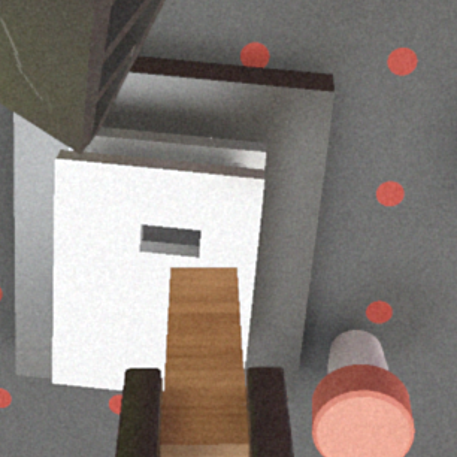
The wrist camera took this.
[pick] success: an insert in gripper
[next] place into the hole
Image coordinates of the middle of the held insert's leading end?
(203, 281)
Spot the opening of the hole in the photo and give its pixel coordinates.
(170, 241)
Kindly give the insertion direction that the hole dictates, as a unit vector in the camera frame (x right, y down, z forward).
[0.07, -0.41, 0.91]
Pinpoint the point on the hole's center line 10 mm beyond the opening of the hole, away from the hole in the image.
(164, 264)
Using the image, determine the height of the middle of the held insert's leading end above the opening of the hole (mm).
24 mm
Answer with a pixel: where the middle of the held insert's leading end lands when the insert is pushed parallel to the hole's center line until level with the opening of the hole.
(213, 222)
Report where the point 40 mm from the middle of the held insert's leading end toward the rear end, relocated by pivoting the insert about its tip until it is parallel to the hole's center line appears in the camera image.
(182, 416)
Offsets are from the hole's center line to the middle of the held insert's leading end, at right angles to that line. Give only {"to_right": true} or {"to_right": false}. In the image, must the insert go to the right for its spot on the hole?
{"to_right": false}
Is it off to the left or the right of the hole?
right
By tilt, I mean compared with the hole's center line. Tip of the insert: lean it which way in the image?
Right
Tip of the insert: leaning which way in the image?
Left
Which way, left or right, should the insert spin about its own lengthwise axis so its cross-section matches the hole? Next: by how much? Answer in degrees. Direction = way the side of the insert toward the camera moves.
Right, 4°
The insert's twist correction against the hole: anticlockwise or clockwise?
The twist correction is clockwise.
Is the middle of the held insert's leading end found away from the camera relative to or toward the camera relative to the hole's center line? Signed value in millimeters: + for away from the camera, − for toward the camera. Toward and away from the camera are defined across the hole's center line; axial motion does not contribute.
-6
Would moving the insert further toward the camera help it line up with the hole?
No
